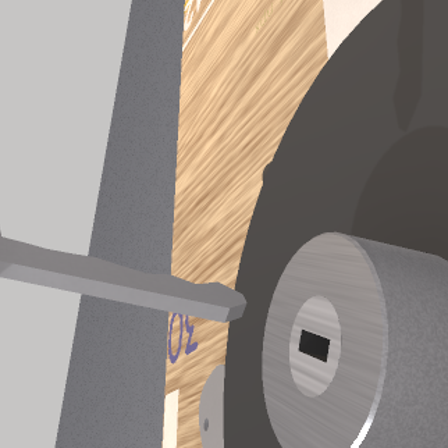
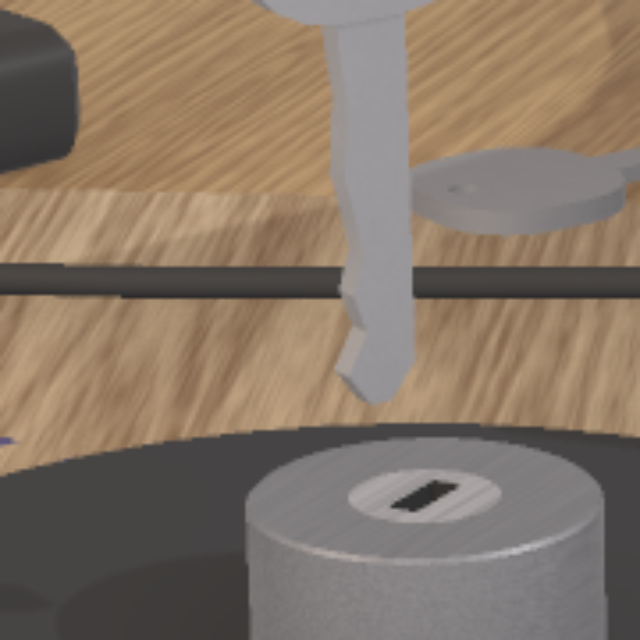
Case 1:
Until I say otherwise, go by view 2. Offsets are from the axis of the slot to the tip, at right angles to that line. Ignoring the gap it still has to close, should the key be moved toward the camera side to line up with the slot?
No

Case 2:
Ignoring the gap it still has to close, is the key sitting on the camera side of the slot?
Yes

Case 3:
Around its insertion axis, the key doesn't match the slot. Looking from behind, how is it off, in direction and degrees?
Clockwise by 25°

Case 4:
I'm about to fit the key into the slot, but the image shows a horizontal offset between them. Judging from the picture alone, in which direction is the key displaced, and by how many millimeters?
Left, 4 mm.

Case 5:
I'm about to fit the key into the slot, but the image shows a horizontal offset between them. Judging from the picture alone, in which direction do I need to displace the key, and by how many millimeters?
Right, 4 mm.
